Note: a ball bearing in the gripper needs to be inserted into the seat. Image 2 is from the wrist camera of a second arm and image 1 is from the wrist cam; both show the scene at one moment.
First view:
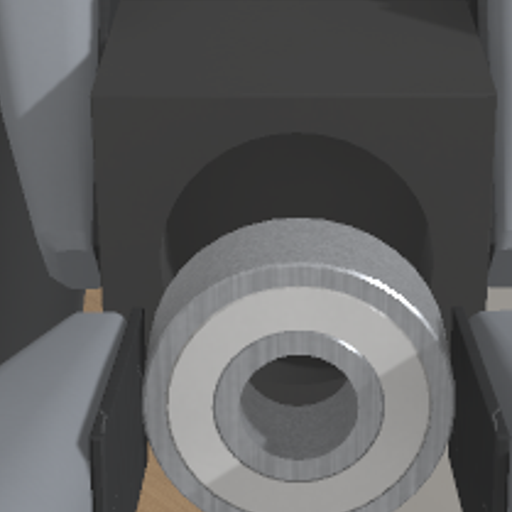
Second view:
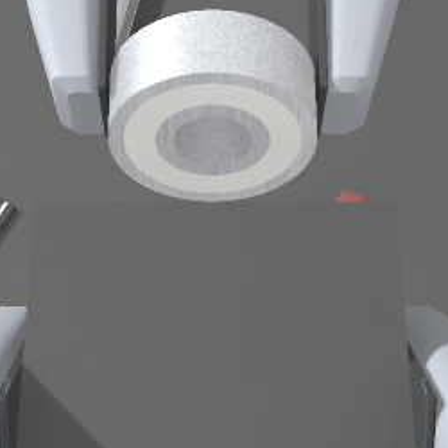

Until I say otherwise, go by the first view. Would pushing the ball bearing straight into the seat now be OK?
Yes. It's lined up and straight, so guide it straight in.
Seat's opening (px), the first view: (297, 263)
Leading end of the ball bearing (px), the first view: (298, 356)
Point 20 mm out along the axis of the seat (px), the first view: (297, 339)
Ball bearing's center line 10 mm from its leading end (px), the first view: (298, 402)
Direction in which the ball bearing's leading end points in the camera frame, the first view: [-0.01, -0.47, 0.89]
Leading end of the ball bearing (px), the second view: (212, 141)
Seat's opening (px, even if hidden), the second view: (212, 284)
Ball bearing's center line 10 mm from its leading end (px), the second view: (212, 86)
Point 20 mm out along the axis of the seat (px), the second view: (212, 164)
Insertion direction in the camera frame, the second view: [0.00, 0.89, -0.46]
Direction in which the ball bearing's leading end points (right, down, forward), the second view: [0.00, 0.89, -0.46]
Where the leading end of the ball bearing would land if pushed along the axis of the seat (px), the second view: (212, 284)
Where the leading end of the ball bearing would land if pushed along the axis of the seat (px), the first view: (297, 263)
